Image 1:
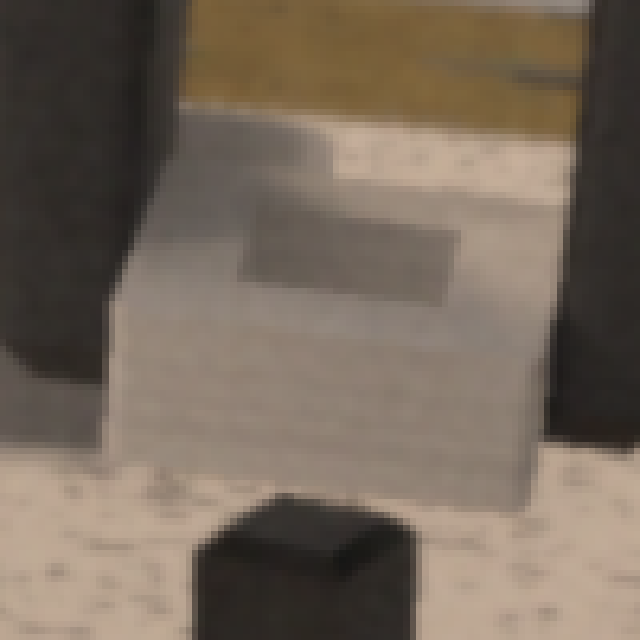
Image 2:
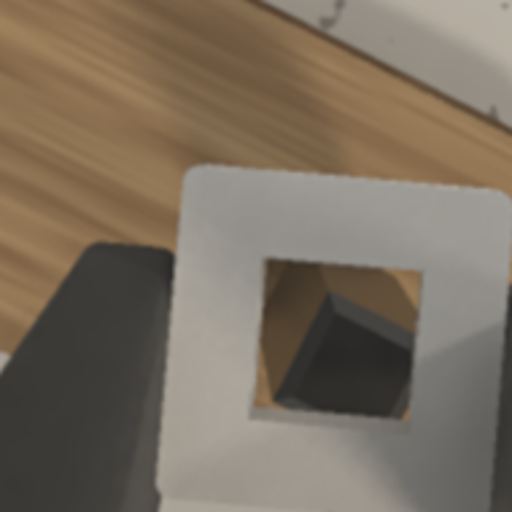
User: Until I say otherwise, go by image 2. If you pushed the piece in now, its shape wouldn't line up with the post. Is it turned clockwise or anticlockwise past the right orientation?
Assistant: It's turned anticlockwise past it.
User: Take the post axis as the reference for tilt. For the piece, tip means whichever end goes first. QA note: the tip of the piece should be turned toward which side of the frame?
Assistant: Left
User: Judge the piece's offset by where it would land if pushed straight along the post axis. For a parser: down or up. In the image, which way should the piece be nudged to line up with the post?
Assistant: down
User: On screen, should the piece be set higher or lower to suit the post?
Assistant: lower
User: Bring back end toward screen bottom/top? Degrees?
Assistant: Toward screen bottom, 4.1°
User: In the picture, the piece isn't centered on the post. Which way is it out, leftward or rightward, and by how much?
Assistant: Leftward, 1.7 mm
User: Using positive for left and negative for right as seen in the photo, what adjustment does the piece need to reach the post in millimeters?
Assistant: -1.7 mm
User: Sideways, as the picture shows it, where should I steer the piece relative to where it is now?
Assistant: Further right
